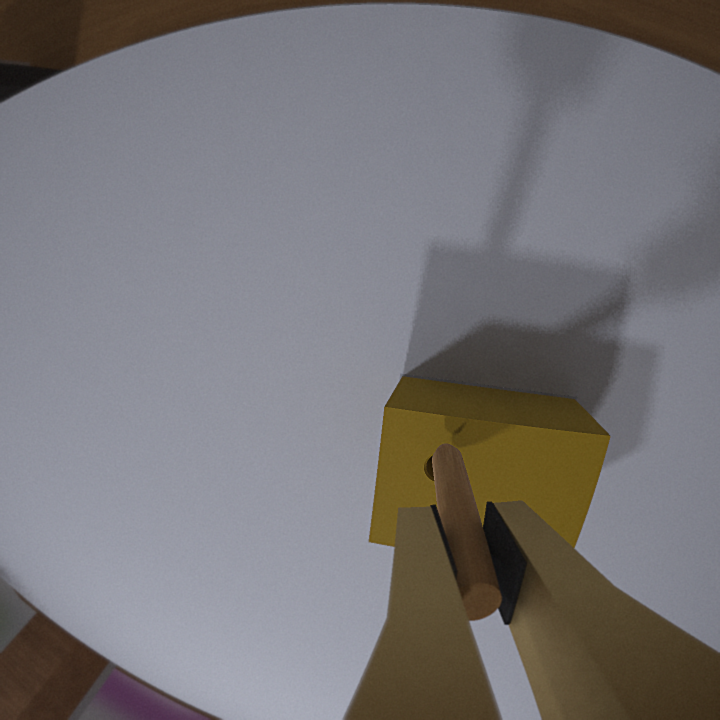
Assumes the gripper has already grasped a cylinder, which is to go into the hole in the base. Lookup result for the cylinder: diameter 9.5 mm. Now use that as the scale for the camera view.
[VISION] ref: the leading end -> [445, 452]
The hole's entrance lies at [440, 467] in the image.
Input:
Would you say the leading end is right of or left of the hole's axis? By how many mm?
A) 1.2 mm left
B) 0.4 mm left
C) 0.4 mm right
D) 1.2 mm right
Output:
D

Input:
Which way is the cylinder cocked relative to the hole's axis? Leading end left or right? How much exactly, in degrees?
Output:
left, 6°

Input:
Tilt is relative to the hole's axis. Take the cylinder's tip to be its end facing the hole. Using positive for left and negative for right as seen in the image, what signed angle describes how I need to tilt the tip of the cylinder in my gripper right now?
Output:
-6°

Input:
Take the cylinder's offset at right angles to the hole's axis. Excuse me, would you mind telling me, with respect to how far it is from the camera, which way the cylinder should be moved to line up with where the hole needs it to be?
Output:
Farther from the camera

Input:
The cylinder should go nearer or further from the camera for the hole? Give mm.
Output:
Further, 7.8 mm.
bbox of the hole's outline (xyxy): [426, 454, 455, 480]
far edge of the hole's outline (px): [439, 480]
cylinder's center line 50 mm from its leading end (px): [463, 542]
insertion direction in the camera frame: [0.23, -0.18, 0.96]
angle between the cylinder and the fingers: 7°
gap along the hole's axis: 4.9 mm
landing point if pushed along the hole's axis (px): [446, 446]
